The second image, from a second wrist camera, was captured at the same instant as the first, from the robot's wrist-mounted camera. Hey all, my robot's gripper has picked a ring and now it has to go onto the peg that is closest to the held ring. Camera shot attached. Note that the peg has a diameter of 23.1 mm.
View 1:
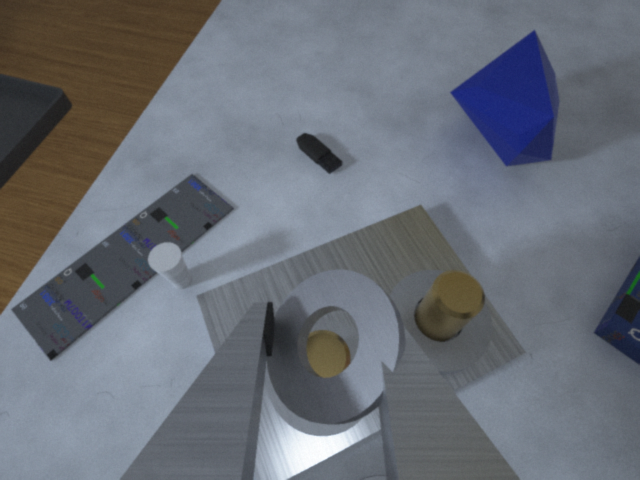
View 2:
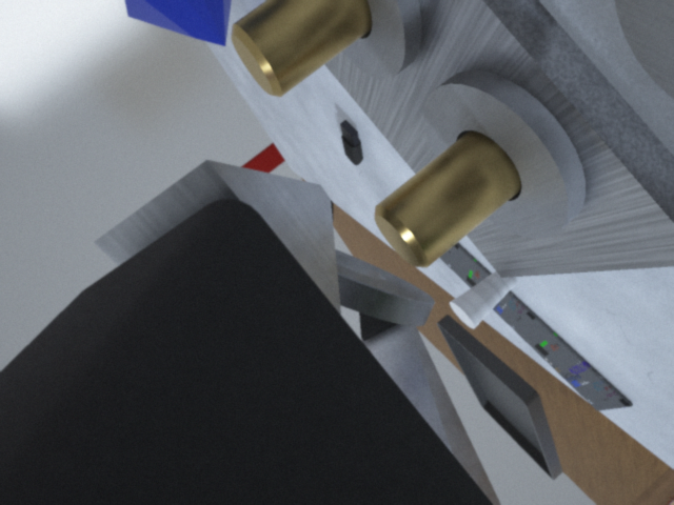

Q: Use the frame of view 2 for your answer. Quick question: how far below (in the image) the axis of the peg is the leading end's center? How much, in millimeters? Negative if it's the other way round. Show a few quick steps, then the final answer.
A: Leading end at [344, 261], peg at [395, 241]
Gap along the axis ≈ 15.3 mm
Pushed straight on, it lands at [385, 227]
Its miss has a component of 16.5 px toward the top of the picture
Scale that way ≈ 3.49 px/mm
Offset = 16.5 / 3.49 = 4.7 mm
So: -4.7
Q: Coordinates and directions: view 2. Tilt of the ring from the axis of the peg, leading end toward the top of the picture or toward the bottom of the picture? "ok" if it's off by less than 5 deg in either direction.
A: Up
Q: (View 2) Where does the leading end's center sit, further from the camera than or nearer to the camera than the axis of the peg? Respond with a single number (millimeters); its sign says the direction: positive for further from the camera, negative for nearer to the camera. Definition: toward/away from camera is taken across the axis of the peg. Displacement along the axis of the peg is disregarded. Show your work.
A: View 2: leading end at [344, 261], peg at [395, 241]
View 1: leading end at [335, 344], peg at [322, 356]
Let g be the gap along the axis, d the offset away from view 2's camera, and s the offset downward in view 2
s ≈ -4.7 mm
In view 2 it looks 14.7 mm out along the axis: 0.98 g + 0.21 d = 14.7
In view 1 it looks 4.5 mm out along the axis: 0.22 g + 0.87 d - 0.44 s = 4.5
Solving: g = 15.2 mm, d = -1.1 mm
So: -1.1
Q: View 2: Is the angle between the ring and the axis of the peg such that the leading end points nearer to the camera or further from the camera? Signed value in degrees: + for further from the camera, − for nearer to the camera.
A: -13
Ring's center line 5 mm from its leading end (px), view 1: [328, 341]
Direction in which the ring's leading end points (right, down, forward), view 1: [0.51, 0.40, 0.76]
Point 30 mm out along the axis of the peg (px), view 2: [314, 307]
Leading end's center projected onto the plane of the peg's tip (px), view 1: [334, 353]
